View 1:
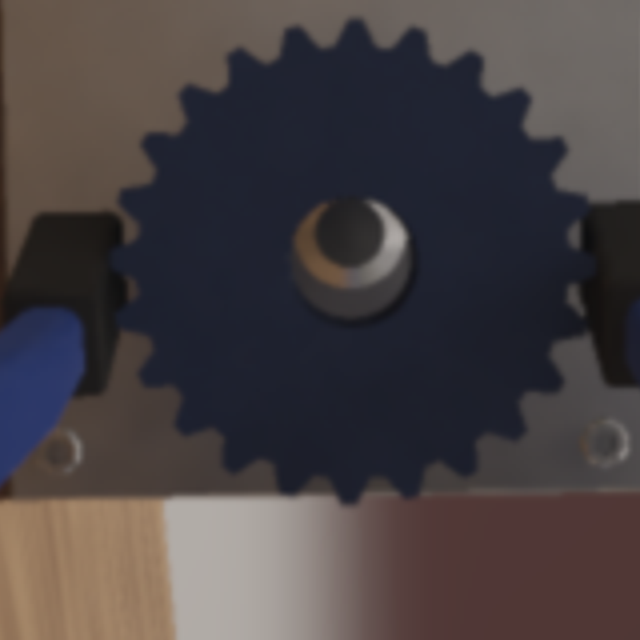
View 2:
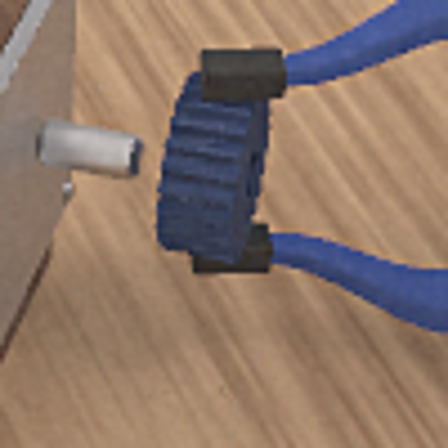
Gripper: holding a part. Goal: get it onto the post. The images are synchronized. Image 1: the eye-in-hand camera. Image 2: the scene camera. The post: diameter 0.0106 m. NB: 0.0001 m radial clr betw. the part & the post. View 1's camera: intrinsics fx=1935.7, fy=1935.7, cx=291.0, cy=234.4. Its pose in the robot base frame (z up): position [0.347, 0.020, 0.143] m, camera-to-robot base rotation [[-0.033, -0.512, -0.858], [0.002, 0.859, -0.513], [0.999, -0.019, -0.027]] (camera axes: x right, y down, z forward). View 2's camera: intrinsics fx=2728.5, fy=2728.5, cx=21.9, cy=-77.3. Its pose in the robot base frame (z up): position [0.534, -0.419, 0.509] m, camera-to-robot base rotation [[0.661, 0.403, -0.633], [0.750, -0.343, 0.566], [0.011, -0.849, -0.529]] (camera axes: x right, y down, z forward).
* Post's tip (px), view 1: [349, 232]
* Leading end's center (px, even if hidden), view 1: [350, 257]
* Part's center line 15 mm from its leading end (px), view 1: [352, 262]
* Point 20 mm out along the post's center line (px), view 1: [350, 235]
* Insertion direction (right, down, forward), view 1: [0.03, -0.01, 1.00]
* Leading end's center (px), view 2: [178, 160]
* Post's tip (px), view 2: [142, 159]
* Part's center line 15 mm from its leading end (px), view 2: [243, 172]
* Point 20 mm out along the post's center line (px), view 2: [230, 176]
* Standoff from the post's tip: 7.5 mm
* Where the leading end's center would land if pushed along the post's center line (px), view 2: [145, 154]
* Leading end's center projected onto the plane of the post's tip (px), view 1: [350, 255]
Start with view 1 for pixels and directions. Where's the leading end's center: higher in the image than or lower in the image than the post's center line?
Lower
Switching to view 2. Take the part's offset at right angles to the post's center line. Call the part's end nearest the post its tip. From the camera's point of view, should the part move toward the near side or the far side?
Toward the near side.
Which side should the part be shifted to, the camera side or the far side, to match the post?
The camera side, 1.7 mm.
